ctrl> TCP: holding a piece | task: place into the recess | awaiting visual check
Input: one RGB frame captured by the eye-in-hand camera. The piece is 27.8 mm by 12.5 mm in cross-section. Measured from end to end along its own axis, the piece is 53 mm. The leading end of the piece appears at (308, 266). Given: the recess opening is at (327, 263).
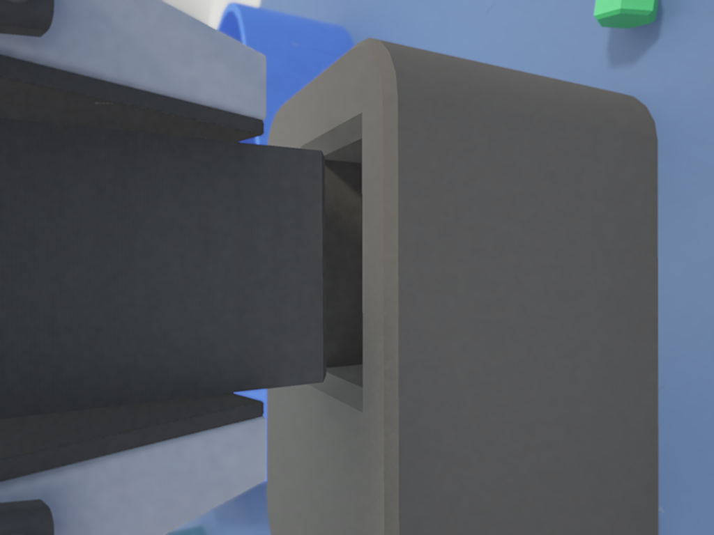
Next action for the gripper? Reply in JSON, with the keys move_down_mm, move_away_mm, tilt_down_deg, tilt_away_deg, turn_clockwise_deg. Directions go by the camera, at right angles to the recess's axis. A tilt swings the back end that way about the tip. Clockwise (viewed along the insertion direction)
{"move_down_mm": -0.4, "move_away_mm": 0.9, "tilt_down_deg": 0, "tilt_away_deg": 0, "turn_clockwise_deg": 0}
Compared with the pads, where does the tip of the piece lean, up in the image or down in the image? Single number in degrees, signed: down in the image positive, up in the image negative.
0
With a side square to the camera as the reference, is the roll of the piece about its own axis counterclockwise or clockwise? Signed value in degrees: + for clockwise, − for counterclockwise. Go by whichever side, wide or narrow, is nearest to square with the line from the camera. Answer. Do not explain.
0
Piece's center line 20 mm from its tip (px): (144, 267)
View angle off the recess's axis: 66 degrees
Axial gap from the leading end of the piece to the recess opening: 3.2 mm
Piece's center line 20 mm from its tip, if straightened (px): (144, 267)
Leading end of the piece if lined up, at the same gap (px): (305, 263)
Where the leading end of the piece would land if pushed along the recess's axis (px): (330, 266)
